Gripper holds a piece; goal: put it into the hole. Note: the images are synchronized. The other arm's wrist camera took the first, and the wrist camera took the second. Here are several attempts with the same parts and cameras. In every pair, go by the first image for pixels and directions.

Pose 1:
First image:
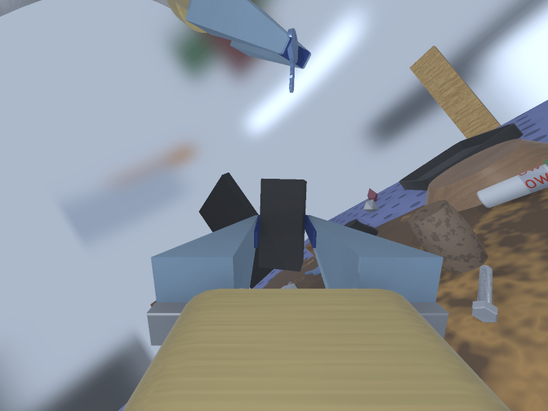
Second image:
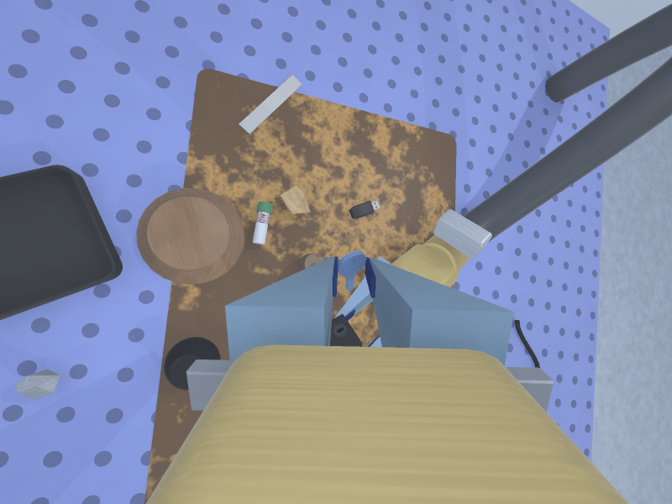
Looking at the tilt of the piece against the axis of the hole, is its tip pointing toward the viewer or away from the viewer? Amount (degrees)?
0°
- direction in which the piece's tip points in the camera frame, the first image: [-0.03, 1.00, 0.07]

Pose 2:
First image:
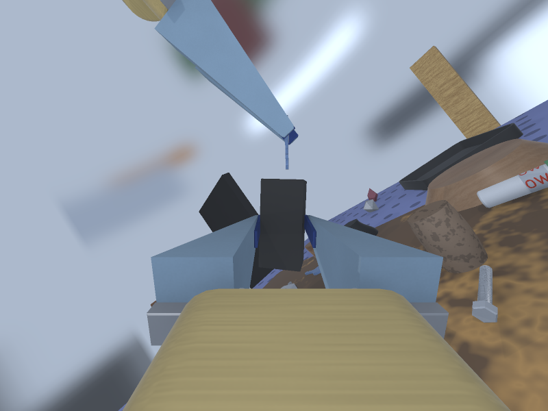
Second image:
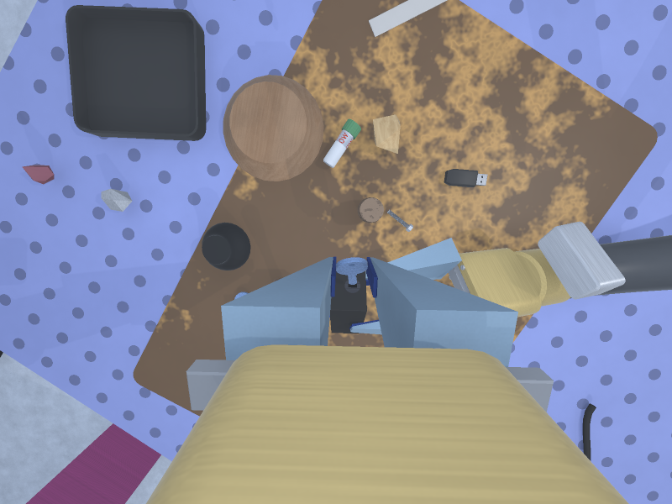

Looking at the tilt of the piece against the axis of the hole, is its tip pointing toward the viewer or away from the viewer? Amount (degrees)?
toward, 5°
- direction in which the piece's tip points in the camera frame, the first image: [0.02, 1.00, -0.01]

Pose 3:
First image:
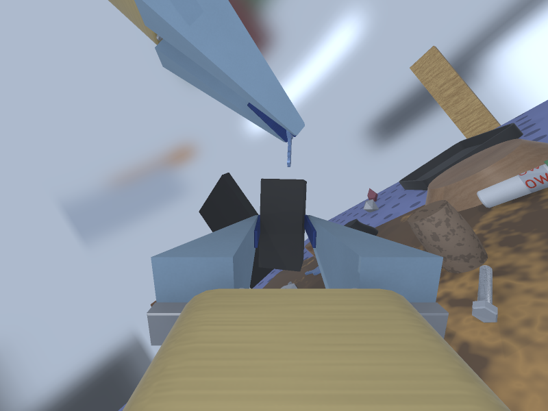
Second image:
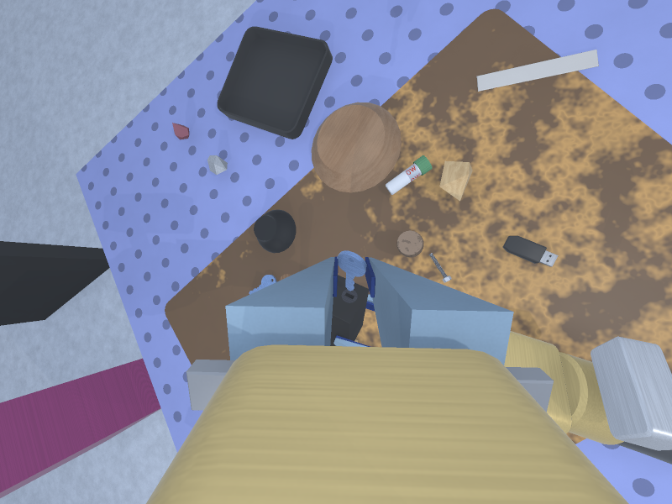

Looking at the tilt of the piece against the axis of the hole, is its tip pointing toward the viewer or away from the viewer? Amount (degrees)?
0°
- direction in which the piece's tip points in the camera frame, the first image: [-0.03, 1.00, 0.07]

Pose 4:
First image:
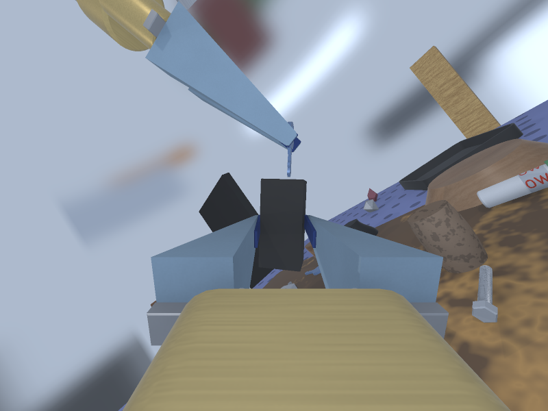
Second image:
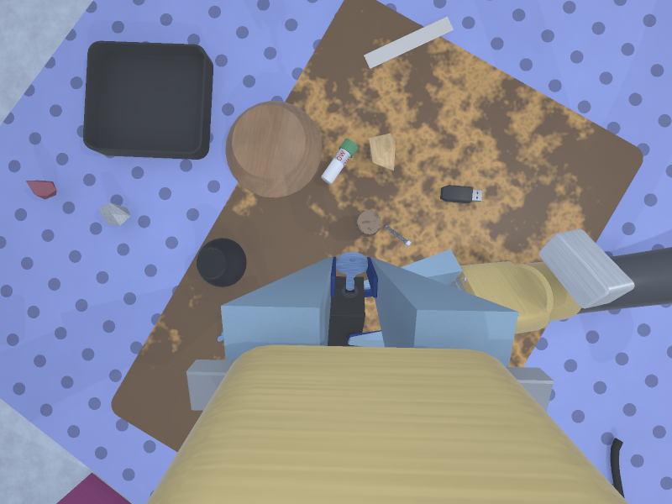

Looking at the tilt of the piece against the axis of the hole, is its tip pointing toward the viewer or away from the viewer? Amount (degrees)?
0°
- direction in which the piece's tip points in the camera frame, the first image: [-0.03, 1.00, 0.07]

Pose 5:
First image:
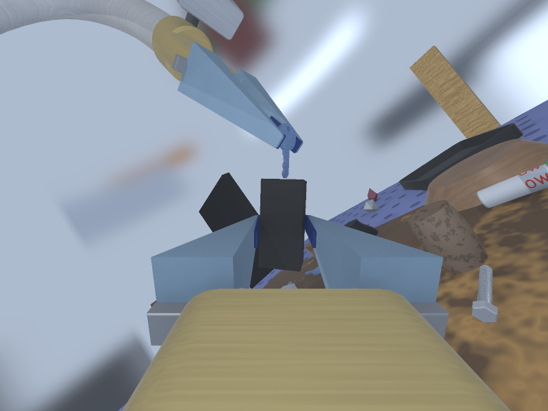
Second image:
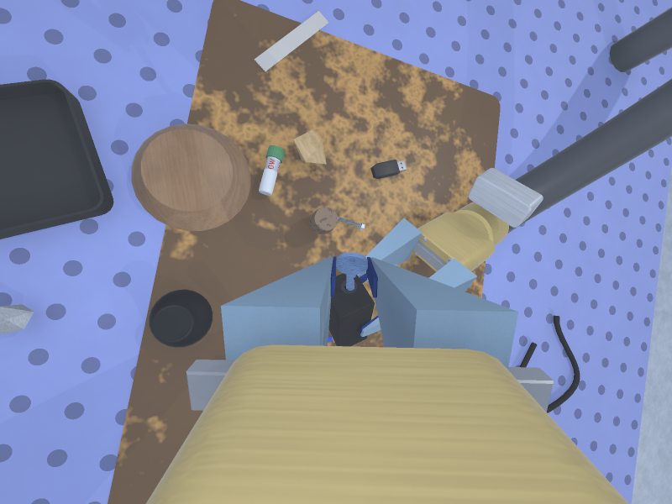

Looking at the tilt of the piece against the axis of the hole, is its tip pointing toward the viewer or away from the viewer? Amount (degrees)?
0°
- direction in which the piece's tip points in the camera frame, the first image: [-0.03, 1.00, 0.07]

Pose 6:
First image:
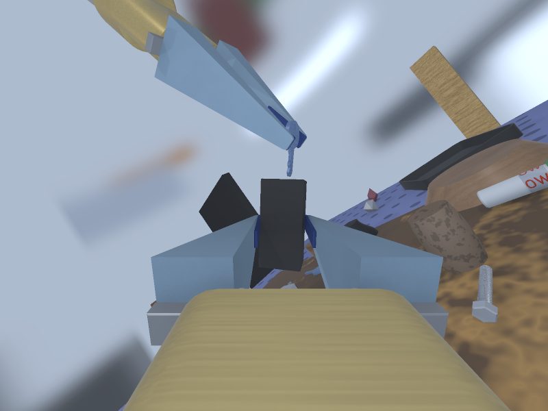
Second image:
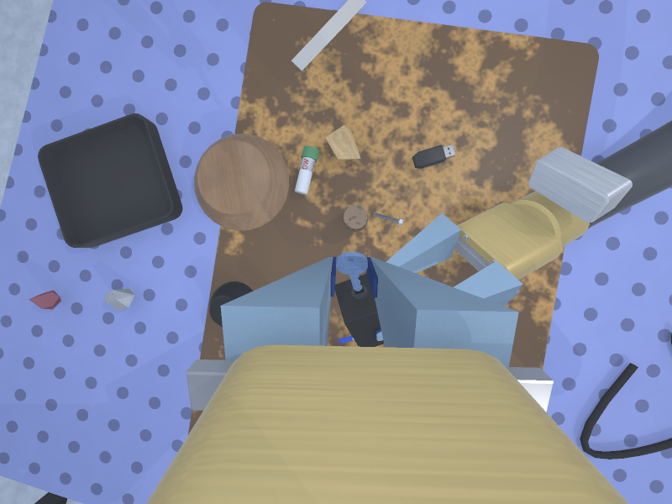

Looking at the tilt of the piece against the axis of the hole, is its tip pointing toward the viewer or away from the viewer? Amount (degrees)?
away, 4°
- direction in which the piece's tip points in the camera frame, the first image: [-0.07, 0.99, 0.15]
